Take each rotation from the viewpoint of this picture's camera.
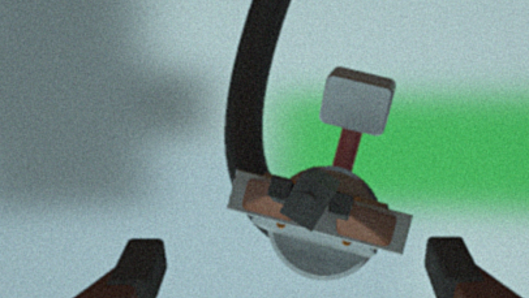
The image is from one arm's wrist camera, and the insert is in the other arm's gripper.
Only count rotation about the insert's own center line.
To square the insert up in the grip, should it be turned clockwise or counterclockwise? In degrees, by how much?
17° counterclockwise
